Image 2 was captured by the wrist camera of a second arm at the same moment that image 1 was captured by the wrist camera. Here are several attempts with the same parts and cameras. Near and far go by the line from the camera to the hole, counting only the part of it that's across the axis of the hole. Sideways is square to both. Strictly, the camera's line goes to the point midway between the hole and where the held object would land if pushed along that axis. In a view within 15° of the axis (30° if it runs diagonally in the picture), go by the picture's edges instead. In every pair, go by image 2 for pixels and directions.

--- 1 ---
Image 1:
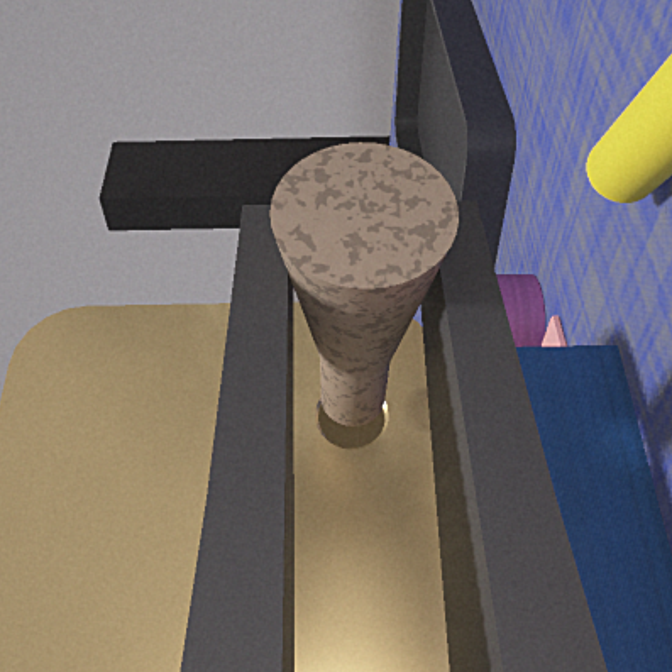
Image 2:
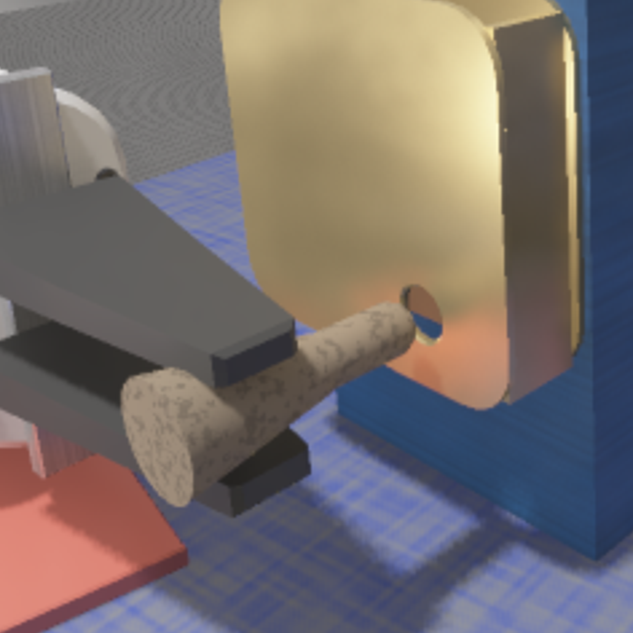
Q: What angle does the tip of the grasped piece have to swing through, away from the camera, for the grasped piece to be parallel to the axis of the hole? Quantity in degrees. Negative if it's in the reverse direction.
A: 0.0

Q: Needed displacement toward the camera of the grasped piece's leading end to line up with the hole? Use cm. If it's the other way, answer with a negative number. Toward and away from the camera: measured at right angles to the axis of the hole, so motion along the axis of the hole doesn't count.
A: 0.00

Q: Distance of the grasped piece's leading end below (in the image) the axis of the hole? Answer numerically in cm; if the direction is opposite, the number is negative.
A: 0.00

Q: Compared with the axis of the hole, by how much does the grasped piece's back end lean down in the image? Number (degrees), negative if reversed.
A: 0.0
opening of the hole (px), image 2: (420, 314)

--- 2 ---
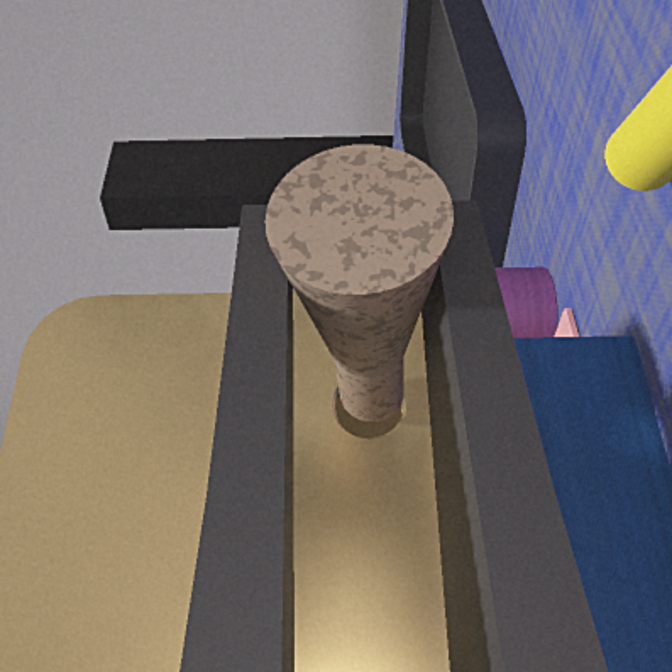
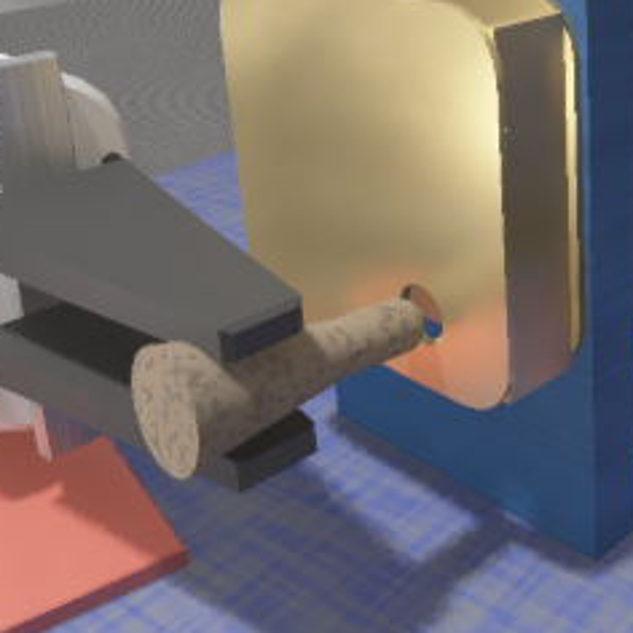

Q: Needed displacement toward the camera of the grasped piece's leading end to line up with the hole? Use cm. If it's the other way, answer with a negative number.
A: 0.02

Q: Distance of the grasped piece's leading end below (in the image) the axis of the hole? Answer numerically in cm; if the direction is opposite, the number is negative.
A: 0.04

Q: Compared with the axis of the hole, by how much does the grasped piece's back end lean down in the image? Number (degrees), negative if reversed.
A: -4.6
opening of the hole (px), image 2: (420, 314)

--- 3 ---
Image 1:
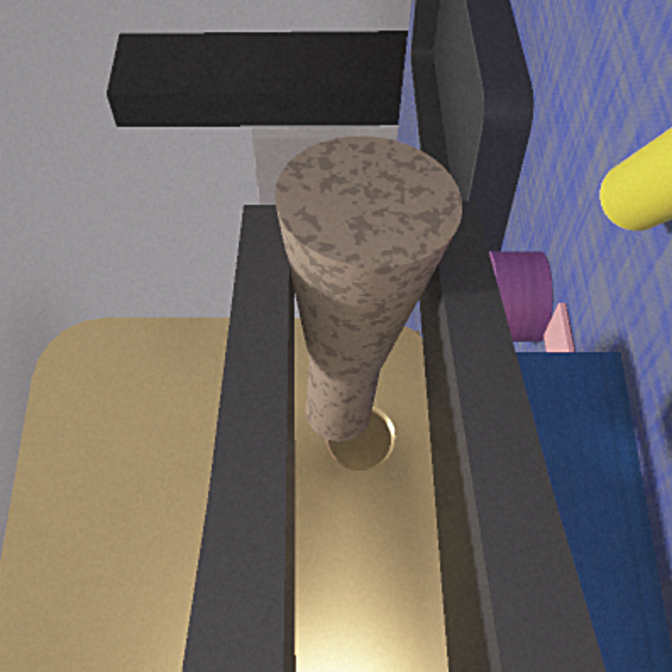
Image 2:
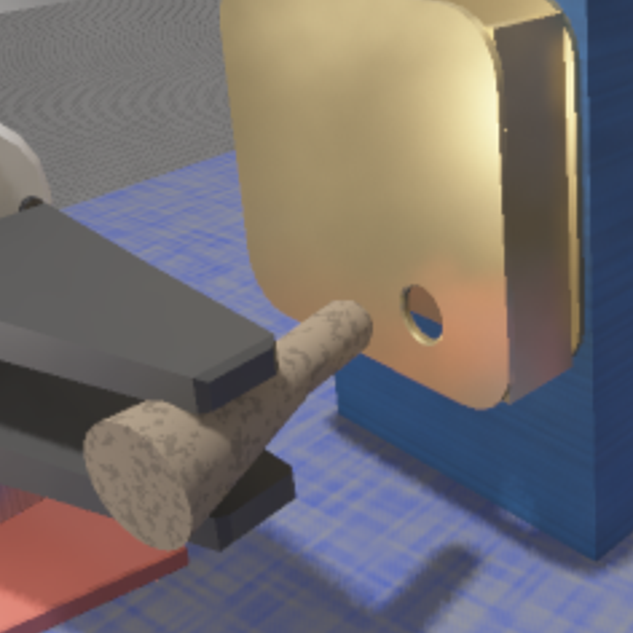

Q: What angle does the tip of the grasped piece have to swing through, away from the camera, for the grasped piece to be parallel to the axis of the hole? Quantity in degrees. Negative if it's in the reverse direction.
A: -9.3

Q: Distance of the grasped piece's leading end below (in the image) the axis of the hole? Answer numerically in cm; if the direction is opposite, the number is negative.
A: -0.44

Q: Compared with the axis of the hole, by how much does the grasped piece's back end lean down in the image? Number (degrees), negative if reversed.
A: 10.1
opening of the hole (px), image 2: (420, 314)
